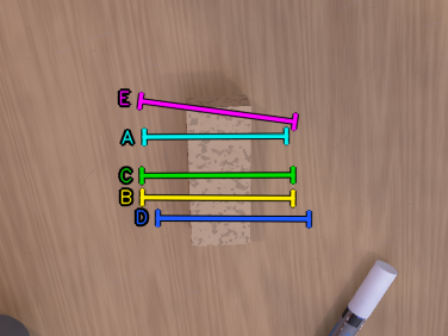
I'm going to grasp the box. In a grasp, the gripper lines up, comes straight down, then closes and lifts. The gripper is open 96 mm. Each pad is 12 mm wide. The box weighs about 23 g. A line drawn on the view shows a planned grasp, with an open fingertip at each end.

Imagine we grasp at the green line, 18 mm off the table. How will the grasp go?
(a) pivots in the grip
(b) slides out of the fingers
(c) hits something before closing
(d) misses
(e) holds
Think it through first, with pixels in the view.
Open fingertips: (141, 175) and (293, 175)
Way in: clear.
The fingers overlap it by 9 mm from their tips.
Width at the pads: 38 mm
Once gripped, the pads press on it head-on.
Weight: about 23 g
Center of mass: (218, 172), 1 mm horizontally from the middle of where it's gripped
The pads can hold that.
Answer: e
